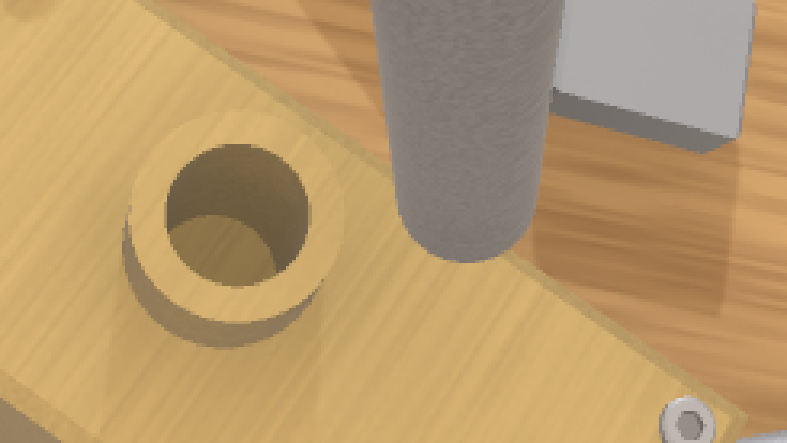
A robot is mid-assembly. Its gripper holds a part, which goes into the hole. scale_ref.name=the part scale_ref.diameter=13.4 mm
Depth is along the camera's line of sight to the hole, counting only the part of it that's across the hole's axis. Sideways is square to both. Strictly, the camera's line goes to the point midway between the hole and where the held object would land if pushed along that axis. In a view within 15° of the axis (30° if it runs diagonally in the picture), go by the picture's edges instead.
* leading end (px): [466, 192]
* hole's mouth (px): [238, 214]
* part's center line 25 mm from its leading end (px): [466, 116]
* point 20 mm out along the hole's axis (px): [260, 157]
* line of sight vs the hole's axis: 15 degrees
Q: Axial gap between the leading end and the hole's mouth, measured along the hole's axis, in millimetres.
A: Can't tell exactly from nearly end-on: roughly 1 to 21 mm. A side view would help.
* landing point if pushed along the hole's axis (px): [457, 204]
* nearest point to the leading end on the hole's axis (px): [242, 202]
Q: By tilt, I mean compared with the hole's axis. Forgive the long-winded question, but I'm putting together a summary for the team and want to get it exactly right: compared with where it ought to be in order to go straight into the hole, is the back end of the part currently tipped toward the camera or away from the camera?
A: Toward
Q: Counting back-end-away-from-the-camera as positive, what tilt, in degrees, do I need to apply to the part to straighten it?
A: 6 degrees
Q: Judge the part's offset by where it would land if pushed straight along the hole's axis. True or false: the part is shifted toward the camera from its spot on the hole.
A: False
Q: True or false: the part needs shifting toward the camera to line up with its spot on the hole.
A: True
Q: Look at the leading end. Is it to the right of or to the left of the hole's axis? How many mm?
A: 17.4 mm right
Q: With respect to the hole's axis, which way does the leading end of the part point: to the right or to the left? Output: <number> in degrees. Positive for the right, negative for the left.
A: 10
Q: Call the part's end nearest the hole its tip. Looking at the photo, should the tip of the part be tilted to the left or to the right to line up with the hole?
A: To the left.
